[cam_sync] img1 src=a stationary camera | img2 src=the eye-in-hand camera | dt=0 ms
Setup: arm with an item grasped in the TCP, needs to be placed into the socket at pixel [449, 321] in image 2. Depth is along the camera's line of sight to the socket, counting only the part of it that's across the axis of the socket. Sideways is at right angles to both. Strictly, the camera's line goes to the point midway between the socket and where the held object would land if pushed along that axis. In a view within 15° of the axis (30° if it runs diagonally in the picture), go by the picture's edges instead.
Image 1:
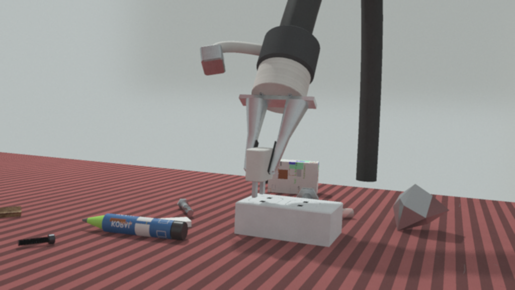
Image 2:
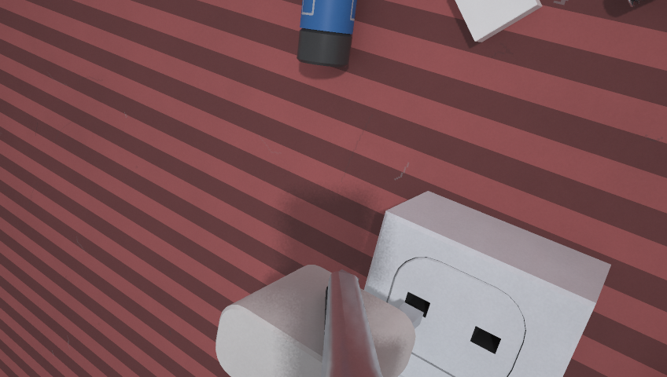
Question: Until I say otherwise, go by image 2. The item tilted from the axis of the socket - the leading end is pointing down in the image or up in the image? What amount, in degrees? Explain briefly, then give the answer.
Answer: Leading end at (380, 295)
30 mm back along its center line: (325, 336)
If it were straight, that would be at (325, 335)
The difference has a component of 0.2 px down in the image
At about 4.03 px/mm, that's 0.2 / 4.03 = 0.0 mm
Its rear end leans asin(0.0 / 30) = 0° that way
Final answer: 0°
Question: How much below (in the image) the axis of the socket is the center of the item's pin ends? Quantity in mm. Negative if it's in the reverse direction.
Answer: -18.8
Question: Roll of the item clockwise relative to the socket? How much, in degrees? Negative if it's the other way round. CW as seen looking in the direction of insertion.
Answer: 1
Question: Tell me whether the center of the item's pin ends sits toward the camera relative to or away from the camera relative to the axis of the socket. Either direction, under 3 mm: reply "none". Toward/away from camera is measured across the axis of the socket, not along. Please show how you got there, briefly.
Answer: Image 2: leading end at (380, 295), socket at (449, 321)
Image 1: leading end at (258, 195), socket at (266, 199)
Let g be the gap along the axis, d the offset away from image 2's camera, and s the offset downward in image 2
s ≈ -18.8 mm
In image 2 it looks 8.5 mm out along the axis: 0.53 g + 0.85 d + 0.09 s = 8.5
In image 1 it looks 3.8 mm out along the axis: 0.98 g - 0.14 d + 0.13 s = 3.8
Solving: g = 7.4 mm, d = 7.4 mm
Final answer: Away
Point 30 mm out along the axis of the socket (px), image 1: (267, 172)
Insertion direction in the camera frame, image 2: [0.54, -0.19, 0.82]
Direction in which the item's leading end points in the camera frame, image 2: [0.54, -0.19, 0.82]
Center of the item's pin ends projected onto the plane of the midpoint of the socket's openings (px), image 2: (391, 286)
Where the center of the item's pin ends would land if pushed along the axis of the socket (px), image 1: (258, 202)
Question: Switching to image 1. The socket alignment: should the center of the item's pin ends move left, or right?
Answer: Right
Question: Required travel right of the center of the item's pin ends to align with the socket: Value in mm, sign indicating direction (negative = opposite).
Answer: 8.4
